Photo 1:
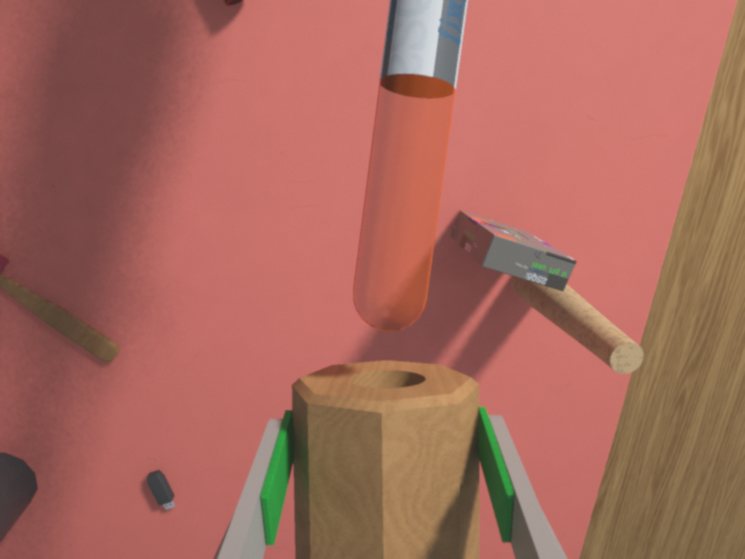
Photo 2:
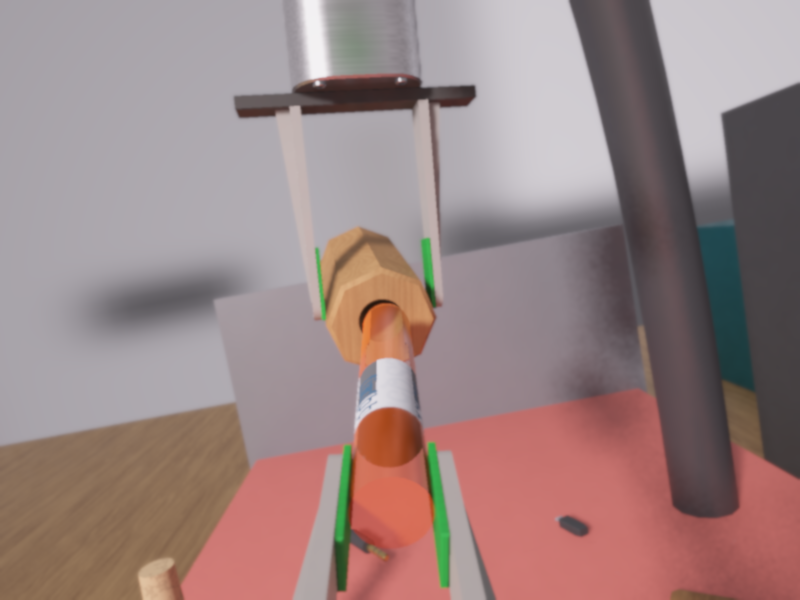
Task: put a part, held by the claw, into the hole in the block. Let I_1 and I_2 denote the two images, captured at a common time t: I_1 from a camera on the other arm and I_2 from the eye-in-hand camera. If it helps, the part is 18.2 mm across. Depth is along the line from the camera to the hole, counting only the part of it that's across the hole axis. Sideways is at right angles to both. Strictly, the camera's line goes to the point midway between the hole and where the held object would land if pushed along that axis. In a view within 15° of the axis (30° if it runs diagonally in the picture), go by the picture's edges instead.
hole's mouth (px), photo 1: (387, 378)
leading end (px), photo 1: (384, 330)
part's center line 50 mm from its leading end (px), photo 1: (412, 124)
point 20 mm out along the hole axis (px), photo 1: (386, 300)
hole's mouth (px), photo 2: (381, 320)
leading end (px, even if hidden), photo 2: (386, 319)
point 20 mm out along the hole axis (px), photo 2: (388, 338)
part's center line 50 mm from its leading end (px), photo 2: (387, 373)
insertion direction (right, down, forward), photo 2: [-0.17, -0.31, 0.93]
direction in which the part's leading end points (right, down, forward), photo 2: [-0.03, -0.32, 0.95]
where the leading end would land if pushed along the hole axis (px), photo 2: (381, 308)
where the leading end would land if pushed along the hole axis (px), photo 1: (385, 383)
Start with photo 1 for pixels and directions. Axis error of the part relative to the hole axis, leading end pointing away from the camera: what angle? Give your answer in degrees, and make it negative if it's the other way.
0
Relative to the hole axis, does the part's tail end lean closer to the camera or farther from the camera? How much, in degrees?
0°
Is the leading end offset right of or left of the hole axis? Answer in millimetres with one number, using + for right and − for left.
-0.5
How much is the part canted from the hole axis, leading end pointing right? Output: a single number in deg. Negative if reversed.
-8
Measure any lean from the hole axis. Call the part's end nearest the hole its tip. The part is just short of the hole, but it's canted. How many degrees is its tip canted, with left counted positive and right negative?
+8°
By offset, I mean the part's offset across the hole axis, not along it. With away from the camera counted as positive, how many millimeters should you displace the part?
5.5 mm
